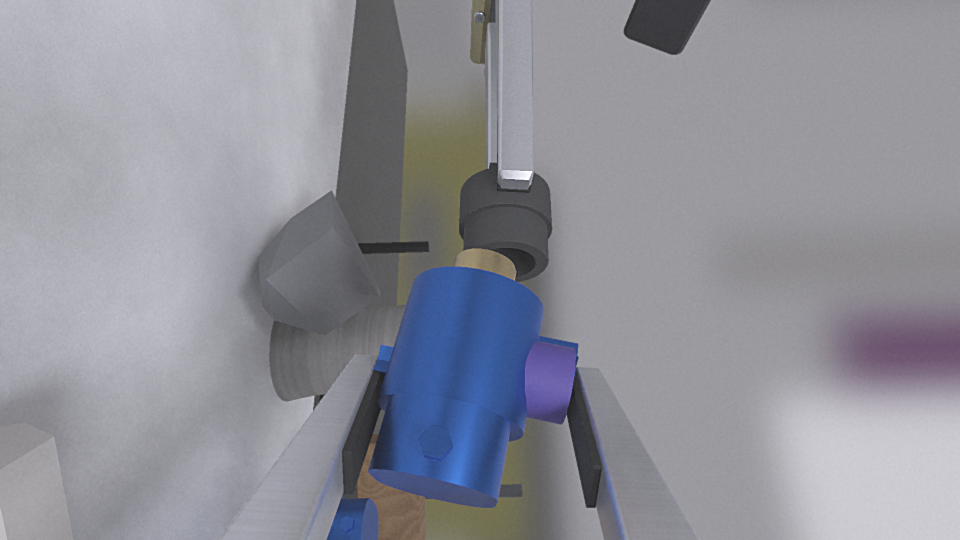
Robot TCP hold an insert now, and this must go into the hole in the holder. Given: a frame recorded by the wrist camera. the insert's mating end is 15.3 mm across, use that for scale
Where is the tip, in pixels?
(485, 264)

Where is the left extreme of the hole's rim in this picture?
(475, 263)

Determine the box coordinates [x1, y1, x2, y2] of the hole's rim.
[475, 247, 536, 278]

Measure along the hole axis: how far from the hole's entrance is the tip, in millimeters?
11.5 mm

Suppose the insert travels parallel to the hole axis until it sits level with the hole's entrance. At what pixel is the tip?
(486, 225)

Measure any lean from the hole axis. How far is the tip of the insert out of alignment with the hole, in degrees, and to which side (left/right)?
11 degrees, right

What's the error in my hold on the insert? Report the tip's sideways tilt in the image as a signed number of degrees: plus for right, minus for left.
11°

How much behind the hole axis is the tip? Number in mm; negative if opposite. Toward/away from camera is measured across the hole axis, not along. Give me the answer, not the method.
-19.2
